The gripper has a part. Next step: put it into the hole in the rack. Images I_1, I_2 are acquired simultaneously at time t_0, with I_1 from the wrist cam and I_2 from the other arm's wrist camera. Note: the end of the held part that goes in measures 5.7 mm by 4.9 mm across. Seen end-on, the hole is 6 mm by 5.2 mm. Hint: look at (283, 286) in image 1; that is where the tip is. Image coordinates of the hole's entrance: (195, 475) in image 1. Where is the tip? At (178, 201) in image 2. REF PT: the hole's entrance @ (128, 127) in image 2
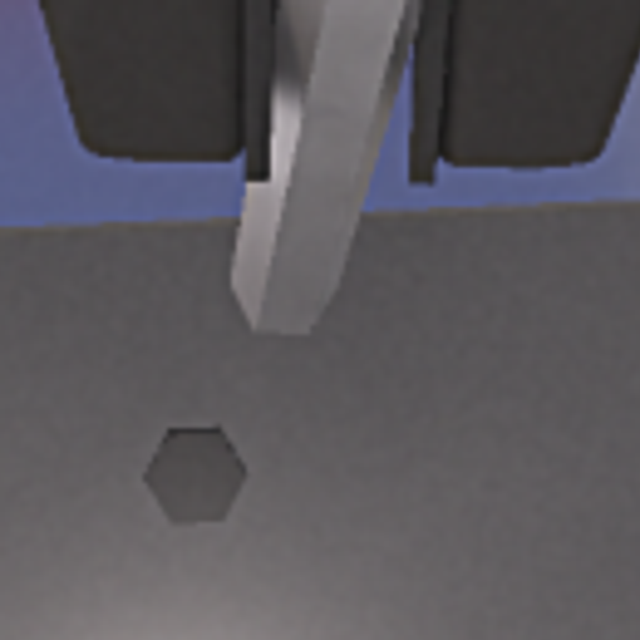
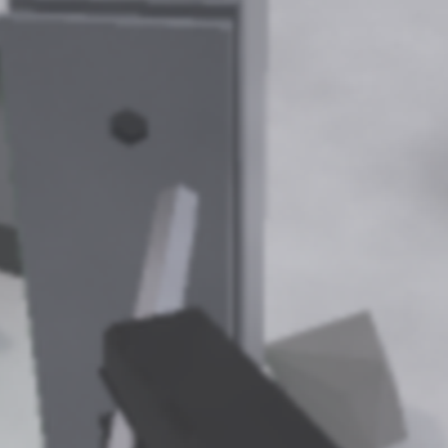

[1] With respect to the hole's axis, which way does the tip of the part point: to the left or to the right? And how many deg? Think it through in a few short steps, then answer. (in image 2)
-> Tip at (178, 201)
20 mm back along its center line: (160, 299)
If it were straight, that would be at (149, 295)
The difference has a component of 12.4 px to the right
At about 8.35 px/mm, that's 12.4 / 8.35 = 1.5 mm
Its rear end leans asin(1.5 / 20) = 4° that way, so its tip points to the left
=> Left, 4 degrees
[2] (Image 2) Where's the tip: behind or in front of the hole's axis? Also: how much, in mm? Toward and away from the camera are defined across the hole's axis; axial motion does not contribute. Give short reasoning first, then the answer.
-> Tip at (178, 201), hole at (128, 127)
Gap along the axis ≈ 9.4 mm
Pushed straight in, it lands at (190, 162)
Its miss has a component of 12.7 px away from the viewer
Scale that way ≈ 6.21 px/mm
Offset = 12.7 / 6.21 = 2.0 mm
=> Behind, 2.0 mm
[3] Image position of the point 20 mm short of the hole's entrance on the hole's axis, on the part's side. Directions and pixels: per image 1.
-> (198, 427)
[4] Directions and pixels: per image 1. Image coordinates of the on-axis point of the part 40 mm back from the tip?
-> (344, 33)
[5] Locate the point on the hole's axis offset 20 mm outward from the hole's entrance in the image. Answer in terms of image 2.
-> (95, 212)
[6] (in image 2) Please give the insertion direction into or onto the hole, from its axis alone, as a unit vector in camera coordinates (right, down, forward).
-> [0.24, -0.62, 0.74]
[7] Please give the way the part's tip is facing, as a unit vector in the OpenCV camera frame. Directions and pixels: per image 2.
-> [0.17, -0.65, 0.74]
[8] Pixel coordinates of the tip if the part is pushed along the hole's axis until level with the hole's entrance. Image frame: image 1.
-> (277, 316)
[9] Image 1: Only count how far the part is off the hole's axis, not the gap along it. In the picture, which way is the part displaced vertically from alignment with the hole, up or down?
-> Up
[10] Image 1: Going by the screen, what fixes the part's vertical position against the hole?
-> Bring it lower
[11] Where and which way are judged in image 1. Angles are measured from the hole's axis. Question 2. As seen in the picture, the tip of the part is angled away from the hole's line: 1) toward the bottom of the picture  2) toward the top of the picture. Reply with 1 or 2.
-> 1
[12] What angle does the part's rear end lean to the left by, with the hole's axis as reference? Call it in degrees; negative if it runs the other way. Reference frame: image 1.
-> -1
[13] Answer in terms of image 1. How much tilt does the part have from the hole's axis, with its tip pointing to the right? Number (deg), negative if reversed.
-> -1
